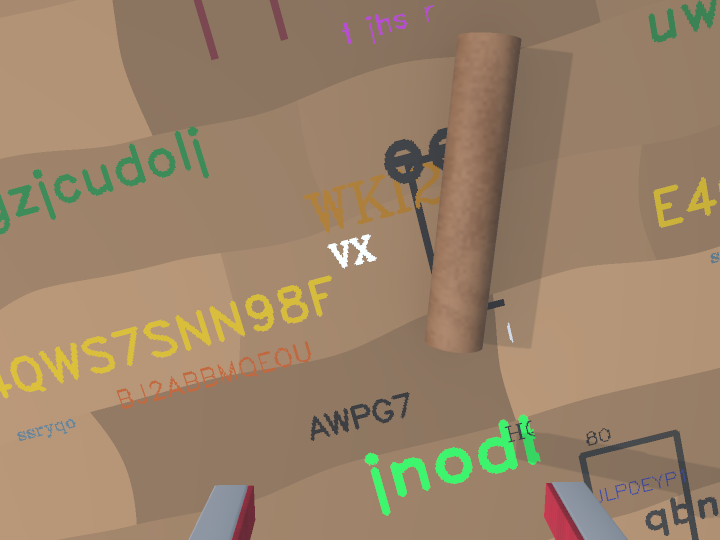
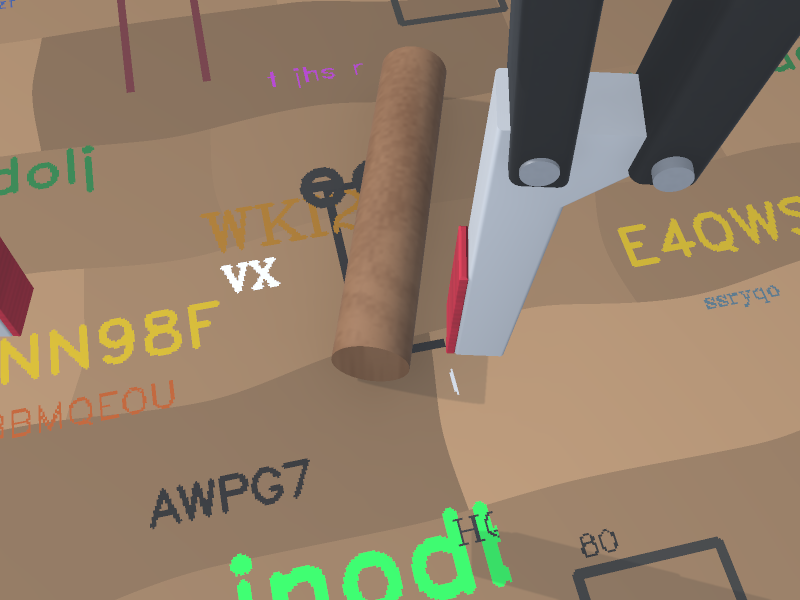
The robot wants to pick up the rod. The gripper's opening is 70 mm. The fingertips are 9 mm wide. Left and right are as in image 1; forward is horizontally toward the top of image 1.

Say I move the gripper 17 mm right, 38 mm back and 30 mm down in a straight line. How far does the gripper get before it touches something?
All the way
